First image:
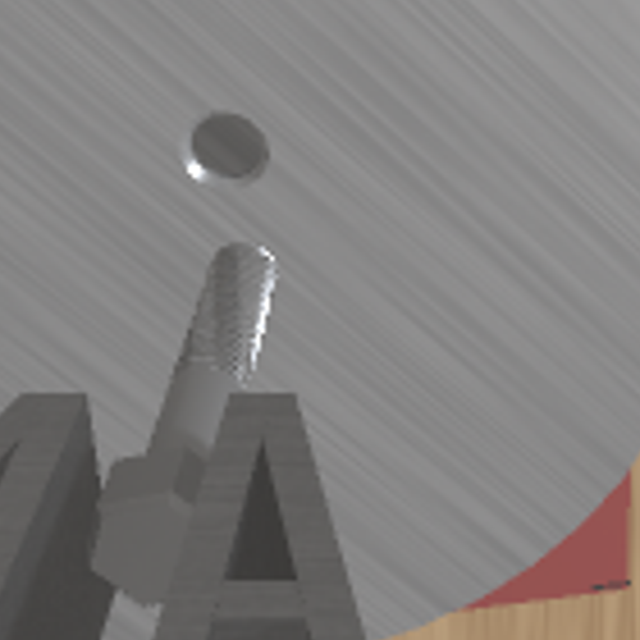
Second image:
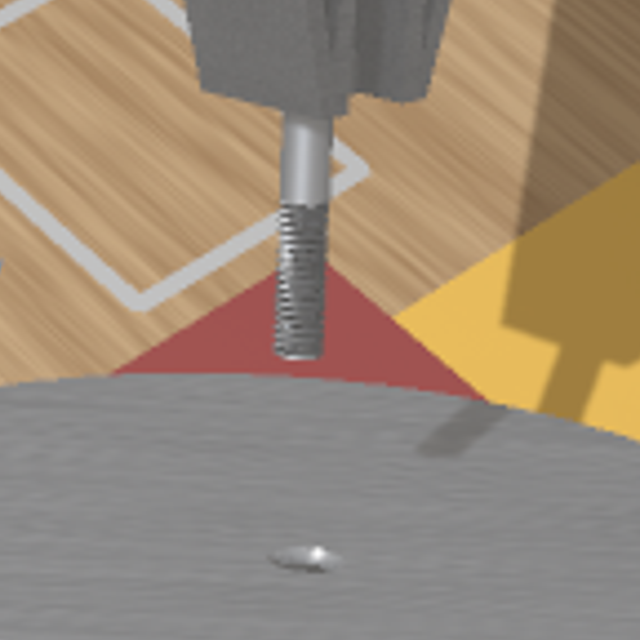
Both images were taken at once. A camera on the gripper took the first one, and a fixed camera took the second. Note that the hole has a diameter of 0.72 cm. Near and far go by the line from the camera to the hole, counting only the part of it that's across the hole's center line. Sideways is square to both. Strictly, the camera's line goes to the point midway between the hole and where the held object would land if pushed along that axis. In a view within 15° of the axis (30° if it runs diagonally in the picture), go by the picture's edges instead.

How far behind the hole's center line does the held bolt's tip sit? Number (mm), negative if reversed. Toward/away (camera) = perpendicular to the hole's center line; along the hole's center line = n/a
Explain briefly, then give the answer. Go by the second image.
The second image: tip at [297, 354], hole at [305, 559]
The first image: tip at [245, 269], hole at [224, 151]
Let g be the gap along the axis, d the offset away from the second image's camera, and s the offset to the right in the second image
s ≈ -1.9 mm
In the second image it looks 22.5 mm out along the axis: 0.95 g + 0.31 d = 22.5
In the first image it looks 9.0 mm out along the axis: 0.52 g + 0.74 d - 0.42 s = 9.0
Solving: g = 26.0 mm, d = -7.2 mm
=> -7.2

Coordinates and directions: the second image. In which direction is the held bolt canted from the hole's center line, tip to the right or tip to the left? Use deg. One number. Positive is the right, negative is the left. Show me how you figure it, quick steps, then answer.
Tip at [297, 354]
20 mm back along its center line: [305, 180]
If it were straight, that would be at [305, 180]
The difference has a component of 0.0 px to the right
At about 8.81 px/mm, that's 0.0 / 8.81 = 0.0 mm
Its tail end leans asin(0.0 / 20) = 0° that way
=> 0
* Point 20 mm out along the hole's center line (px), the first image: [183, 260]
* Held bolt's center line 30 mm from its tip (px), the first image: [172, 501]
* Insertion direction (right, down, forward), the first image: [0.00, -0.44, 0.90]
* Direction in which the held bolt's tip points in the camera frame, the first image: [0.00, -0.44, 0.90]
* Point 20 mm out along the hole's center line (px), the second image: [312, 389]
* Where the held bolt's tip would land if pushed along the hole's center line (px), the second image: [288, 578]
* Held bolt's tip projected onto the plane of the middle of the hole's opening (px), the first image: [290, 125]

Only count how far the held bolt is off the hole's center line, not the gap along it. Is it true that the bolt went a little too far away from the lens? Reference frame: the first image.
No

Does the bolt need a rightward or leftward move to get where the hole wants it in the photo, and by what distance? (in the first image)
Leftward, 5.3 mm

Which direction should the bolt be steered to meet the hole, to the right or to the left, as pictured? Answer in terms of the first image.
It should be steered to the left.
